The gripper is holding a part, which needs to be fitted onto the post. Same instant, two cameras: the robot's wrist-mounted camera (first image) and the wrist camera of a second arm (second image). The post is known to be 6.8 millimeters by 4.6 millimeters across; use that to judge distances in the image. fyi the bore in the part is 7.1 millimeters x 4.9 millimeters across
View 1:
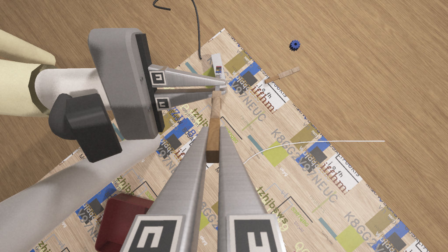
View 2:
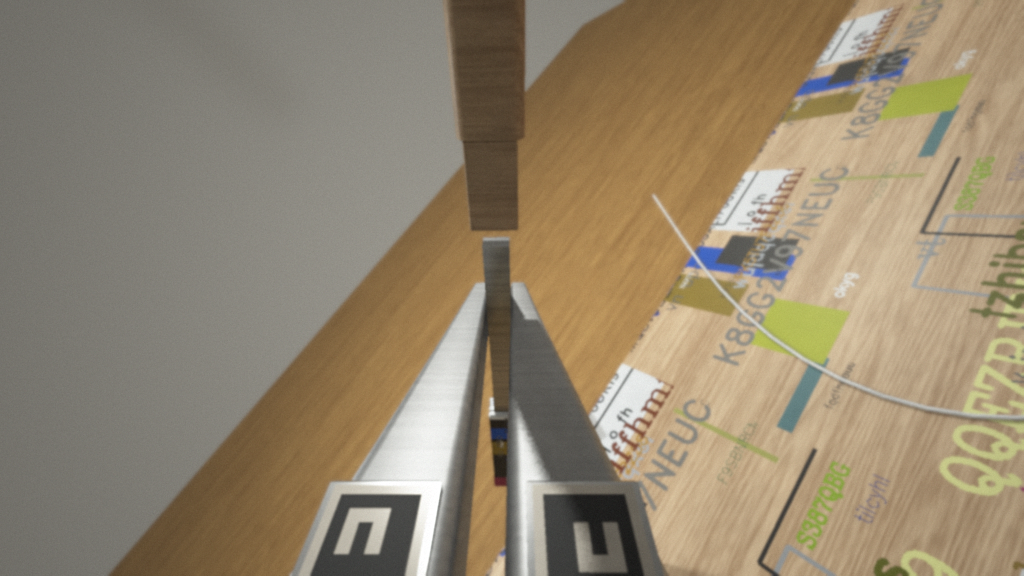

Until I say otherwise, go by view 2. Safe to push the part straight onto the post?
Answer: Yes. It's lined up and straight, so slide it straight on.
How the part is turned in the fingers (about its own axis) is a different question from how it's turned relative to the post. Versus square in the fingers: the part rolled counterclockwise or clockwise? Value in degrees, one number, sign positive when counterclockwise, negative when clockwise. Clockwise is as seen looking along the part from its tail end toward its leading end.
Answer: 0.0
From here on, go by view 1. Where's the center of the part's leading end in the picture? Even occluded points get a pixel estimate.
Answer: (217, 95)
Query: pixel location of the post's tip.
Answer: (217, 94)
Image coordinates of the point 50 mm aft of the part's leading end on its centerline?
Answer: (215, 118)
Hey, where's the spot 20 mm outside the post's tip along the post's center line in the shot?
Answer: (216, 101)
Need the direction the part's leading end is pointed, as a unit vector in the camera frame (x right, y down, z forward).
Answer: [-0.01, -0.52, 0.85]
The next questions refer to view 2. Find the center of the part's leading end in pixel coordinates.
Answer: (495, 222)
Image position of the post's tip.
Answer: (496, 241)
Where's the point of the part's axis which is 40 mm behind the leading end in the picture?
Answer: (485, 25)
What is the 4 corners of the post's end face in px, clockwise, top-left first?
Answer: (483, 237), (509, 237), (509, 246), (482, 246)
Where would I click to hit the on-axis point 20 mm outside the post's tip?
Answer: (492, 163)
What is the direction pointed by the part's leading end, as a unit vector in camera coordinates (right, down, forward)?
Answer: [0.02, 0.80, 0.60]
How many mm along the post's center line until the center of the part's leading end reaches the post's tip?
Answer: 5.4 mm
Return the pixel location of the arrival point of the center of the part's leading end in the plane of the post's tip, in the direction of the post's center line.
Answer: (496, 241)
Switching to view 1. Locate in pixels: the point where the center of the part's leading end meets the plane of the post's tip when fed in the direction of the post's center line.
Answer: (217, 94)
